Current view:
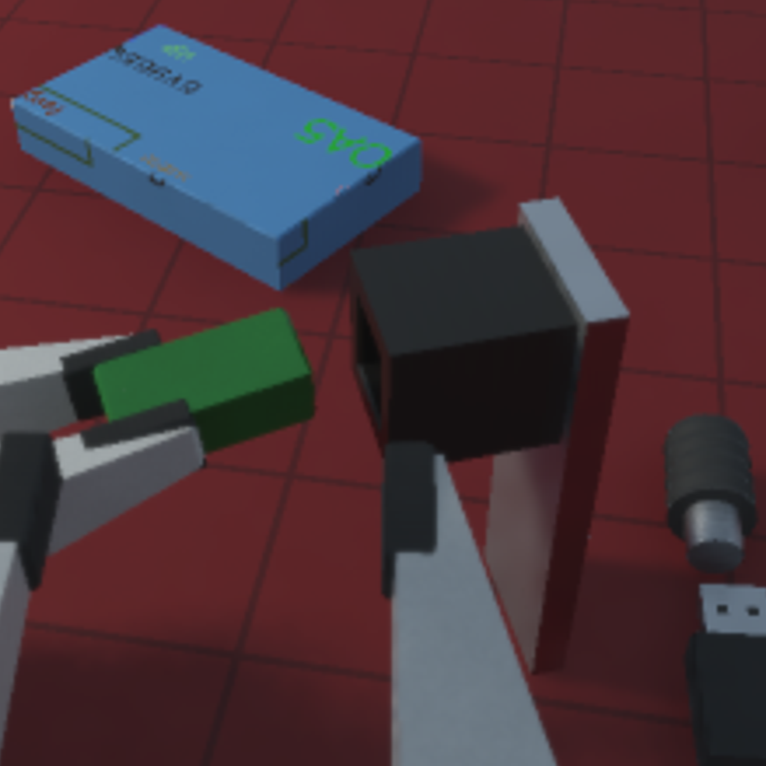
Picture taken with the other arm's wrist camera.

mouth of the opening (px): (368, 362)
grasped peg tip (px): (301, 362)
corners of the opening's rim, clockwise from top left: (357, 295), (380, 358), (380, 429), (357, 365)
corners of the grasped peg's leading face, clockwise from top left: (287, 312), (312, 370), (315, 410), (291, 354)
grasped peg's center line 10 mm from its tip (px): (234, 383)
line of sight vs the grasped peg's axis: 82°
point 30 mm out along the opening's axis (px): (157, 397)
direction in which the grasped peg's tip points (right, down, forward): [0.93, -0.31, 0.19]

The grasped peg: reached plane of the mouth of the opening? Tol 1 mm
no
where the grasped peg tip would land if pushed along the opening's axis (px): (364, 351)

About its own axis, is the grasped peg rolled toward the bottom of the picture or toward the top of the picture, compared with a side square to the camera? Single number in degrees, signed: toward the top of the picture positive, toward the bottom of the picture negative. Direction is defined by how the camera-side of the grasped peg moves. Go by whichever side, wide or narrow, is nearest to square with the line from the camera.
33

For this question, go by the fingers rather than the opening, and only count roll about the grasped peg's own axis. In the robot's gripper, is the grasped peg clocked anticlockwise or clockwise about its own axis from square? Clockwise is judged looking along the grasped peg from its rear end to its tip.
clockwise

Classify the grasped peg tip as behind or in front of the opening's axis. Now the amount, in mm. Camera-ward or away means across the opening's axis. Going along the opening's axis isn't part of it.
Hard to tell from this view: somewhere between 1.0 mm in front and 12.0 mm behind. I'd look again from closer, or from another side.

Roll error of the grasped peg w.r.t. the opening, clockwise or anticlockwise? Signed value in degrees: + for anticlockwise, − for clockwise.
-13

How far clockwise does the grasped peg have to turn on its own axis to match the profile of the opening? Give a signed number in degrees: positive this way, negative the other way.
-13

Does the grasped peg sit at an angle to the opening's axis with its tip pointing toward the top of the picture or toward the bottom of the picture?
up

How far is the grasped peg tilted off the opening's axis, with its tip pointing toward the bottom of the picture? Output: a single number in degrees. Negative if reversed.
-8
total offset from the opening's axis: 2.4 mm
